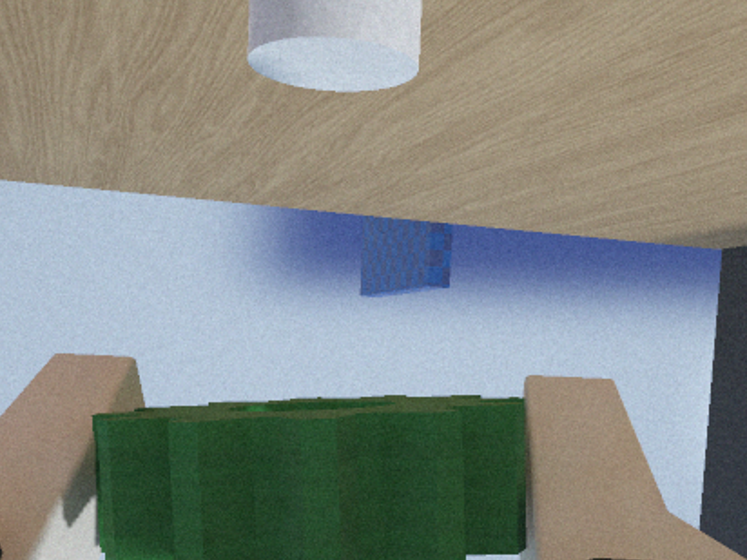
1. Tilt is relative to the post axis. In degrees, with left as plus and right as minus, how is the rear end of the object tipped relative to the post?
-5°

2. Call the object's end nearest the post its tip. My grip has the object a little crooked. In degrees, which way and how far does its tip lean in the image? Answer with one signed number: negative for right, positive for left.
5°

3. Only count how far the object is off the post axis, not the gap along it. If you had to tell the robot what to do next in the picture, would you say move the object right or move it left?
I'd say move it right.

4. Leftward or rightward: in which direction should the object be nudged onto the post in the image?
Rightward
